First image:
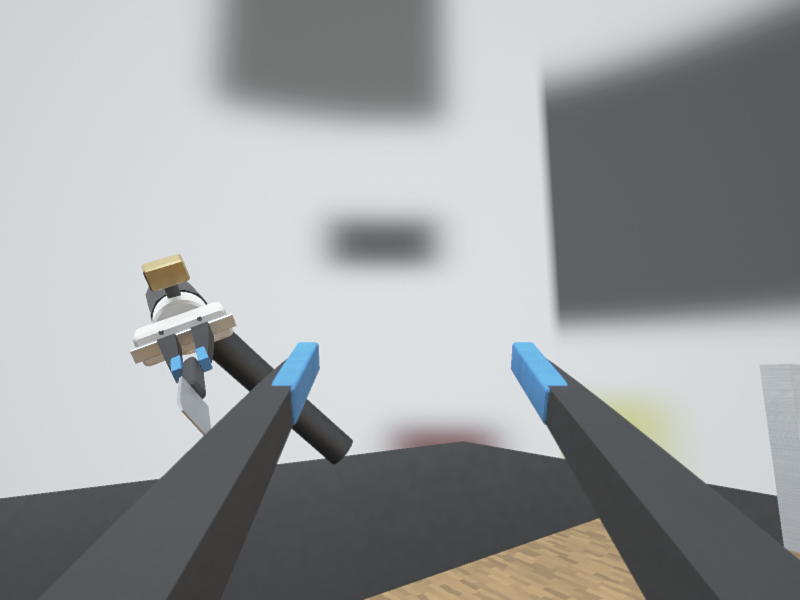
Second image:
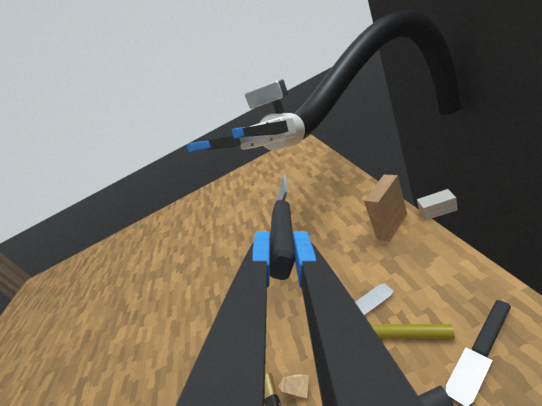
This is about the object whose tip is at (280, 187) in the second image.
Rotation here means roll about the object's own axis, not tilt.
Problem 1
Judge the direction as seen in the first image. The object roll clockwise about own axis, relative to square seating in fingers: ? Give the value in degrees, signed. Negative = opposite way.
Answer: -16
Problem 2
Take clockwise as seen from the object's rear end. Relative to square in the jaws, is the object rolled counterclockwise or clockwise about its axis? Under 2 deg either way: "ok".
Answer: clockwise
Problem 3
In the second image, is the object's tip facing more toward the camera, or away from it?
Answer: away
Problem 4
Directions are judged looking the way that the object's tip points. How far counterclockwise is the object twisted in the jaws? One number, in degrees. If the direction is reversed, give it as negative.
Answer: -16
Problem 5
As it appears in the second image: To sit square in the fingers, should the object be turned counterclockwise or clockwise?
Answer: counterclockwise
